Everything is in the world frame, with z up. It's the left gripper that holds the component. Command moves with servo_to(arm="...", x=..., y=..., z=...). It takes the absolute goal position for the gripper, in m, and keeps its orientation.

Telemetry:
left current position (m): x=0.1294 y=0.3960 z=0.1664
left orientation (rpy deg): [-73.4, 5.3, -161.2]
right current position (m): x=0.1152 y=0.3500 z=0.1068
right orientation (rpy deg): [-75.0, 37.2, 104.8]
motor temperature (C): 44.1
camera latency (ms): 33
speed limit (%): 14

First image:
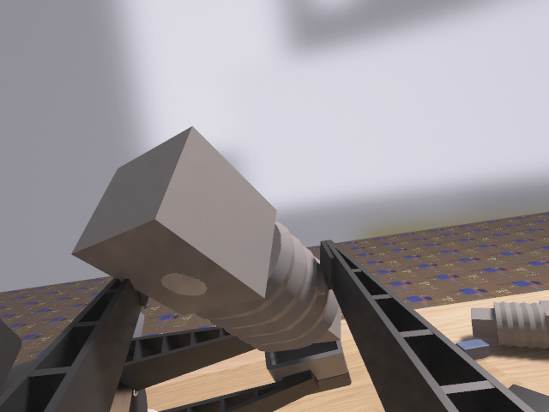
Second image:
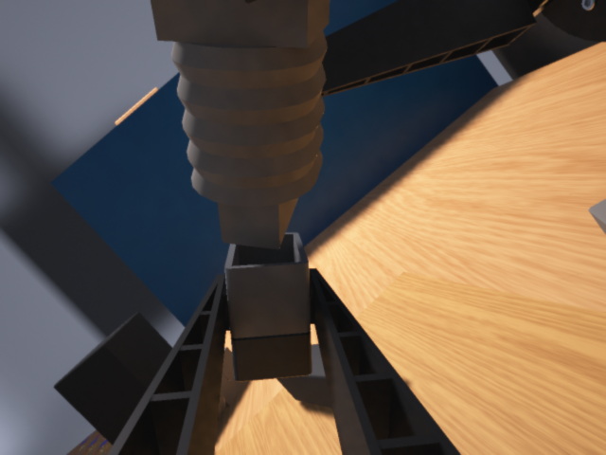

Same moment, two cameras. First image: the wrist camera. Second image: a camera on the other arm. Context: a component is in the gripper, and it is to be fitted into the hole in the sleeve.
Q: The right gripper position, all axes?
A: x=0.1152 y=0.3500 z=0.1068

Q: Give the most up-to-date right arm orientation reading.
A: [-75.0, 37.2, 104.8]
